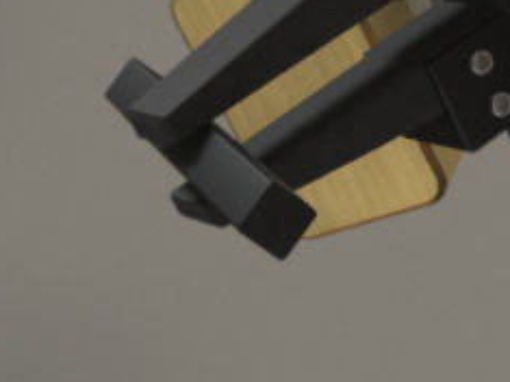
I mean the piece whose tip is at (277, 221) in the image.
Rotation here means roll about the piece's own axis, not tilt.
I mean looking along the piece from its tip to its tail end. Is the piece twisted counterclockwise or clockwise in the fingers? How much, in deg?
counterclockwise, 26°
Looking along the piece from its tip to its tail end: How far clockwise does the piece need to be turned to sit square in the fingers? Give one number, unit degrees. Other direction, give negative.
26
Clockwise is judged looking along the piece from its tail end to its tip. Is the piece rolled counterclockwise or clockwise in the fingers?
clockwise
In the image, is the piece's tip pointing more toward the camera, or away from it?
toward
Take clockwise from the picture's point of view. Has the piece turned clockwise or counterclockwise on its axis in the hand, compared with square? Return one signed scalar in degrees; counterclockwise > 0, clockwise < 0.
26
